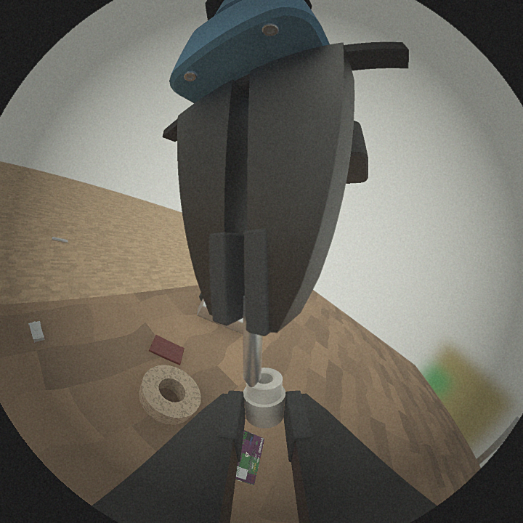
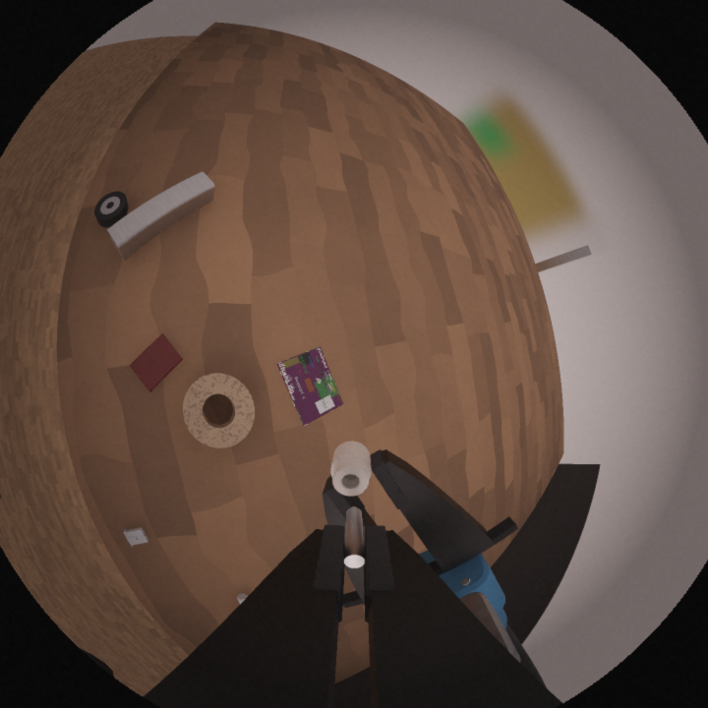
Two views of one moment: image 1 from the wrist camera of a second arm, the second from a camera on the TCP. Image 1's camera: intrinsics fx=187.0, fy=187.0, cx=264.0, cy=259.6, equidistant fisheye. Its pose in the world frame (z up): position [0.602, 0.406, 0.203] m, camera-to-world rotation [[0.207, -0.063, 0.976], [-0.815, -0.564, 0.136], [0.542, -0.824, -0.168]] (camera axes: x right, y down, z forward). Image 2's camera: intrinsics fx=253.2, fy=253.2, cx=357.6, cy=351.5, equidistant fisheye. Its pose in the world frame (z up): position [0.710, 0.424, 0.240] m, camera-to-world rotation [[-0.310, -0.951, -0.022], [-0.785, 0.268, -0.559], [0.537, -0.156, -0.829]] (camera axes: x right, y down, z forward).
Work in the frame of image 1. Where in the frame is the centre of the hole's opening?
(264, 377)
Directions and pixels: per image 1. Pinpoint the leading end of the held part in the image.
(251, 385)
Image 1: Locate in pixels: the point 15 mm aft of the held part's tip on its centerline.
(252, 348)
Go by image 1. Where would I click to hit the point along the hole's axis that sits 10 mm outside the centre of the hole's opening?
(263, 357)
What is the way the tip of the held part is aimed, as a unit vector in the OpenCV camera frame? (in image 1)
[-0.04, 1.00, 0.01]
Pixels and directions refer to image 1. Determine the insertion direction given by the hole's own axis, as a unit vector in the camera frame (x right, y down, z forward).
[0.01, 1.00, 0.06]
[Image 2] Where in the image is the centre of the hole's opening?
(350, 482)
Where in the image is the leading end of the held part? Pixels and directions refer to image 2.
(354, 508)
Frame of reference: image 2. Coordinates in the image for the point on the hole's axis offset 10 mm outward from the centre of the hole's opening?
(349, 495)
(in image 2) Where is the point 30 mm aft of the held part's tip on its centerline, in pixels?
(354, 558)
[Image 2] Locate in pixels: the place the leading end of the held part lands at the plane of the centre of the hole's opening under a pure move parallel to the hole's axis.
(354, 502)
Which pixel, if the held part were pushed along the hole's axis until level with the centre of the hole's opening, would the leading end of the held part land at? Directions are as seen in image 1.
(252, 393)
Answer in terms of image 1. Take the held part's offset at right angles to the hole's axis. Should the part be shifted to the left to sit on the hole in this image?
No
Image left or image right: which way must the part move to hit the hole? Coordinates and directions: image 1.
Image right
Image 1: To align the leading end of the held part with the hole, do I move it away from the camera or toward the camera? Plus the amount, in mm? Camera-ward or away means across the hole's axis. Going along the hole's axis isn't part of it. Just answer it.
Away, 9.5 mm
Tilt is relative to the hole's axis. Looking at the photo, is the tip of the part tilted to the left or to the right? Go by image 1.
To the left.
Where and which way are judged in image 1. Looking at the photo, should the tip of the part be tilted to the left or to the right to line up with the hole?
To the right.
